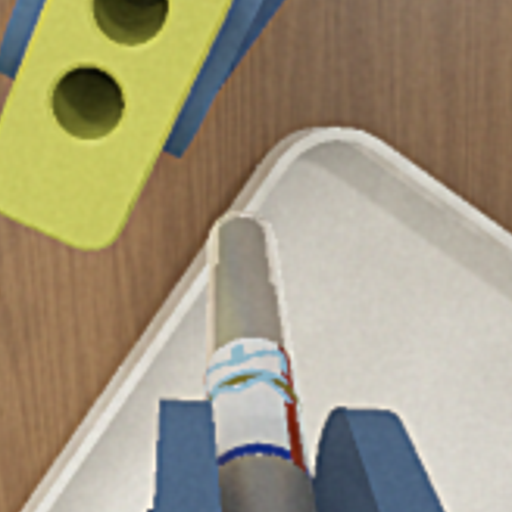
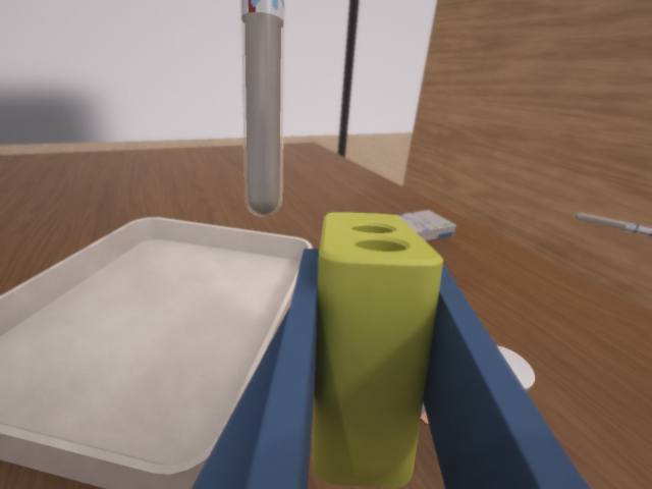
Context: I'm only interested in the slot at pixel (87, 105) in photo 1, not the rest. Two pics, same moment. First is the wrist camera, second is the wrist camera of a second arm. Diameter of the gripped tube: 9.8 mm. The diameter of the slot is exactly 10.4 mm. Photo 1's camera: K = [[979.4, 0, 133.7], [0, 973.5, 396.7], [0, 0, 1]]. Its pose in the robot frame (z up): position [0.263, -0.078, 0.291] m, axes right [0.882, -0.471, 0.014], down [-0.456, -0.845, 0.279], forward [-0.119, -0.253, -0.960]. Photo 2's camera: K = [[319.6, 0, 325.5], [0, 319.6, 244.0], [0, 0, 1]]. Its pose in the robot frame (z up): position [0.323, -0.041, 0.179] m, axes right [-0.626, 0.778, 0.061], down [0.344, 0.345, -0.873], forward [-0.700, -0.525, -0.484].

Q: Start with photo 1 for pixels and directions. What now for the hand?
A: Move the gripped tube 24.0 mm to the left and 16.8 mm toward the viewer. Then slide it straight in.
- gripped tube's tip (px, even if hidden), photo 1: [240, 233]
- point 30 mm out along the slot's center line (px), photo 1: [62, 162]
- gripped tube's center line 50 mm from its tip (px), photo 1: [251, 396]
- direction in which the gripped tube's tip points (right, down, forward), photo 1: [0.07, -0.49, 0.87]
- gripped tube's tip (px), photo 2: [263, 216]
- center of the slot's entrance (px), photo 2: [372, 227]
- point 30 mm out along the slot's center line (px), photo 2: [382, 94]
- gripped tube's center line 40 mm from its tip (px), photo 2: [263, 49]
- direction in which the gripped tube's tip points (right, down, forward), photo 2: [-0.05, 0.97, 0.25]
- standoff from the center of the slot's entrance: 0.2 mm
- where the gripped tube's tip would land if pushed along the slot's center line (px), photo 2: [263, 217]
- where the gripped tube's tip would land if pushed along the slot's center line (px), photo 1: [240, 232]

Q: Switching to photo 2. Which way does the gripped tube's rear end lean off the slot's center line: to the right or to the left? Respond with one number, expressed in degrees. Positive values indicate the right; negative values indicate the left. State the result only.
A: +0.6
